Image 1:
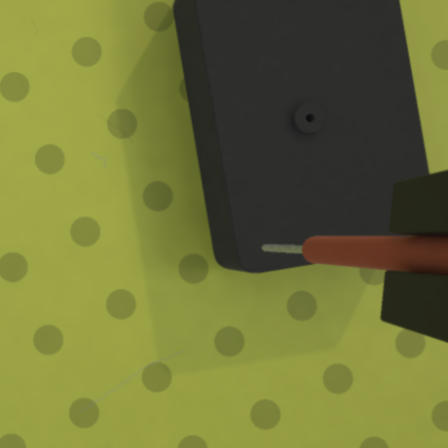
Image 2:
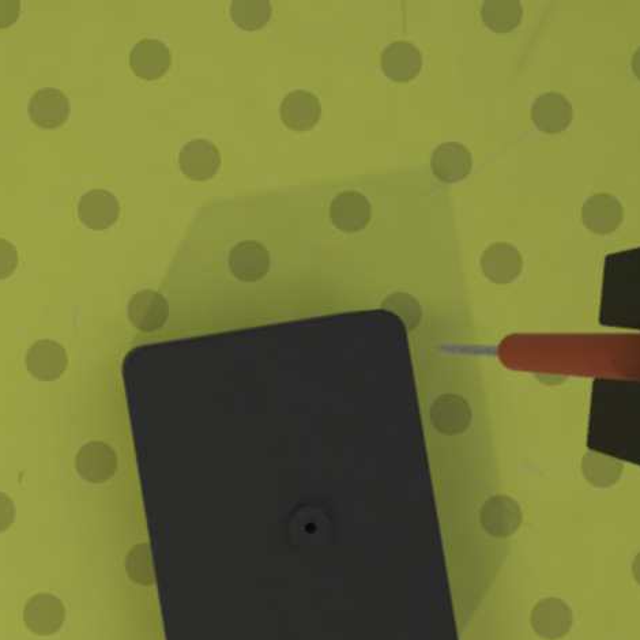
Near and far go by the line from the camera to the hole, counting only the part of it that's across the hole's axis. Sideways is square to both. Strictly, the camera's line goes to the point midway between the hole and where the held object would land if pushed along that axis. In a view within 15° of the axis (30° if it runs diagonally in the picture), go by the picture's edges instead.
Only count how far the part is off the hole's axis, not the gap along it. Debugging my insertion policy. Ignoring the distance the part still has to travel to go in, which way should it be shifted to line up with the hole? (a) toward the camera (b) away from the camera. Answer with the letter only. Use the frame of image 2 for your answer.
a
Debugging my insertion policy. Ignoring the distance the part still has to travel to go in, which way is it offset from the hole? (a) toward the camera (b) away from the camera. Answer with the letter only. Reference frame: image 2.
b
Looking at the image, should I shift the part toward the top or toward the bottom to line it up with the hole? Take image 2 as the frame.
Shift it toward the bottom of the image.
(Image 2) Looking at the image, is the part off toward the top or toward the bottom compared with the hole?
It's off toward the top of the image.
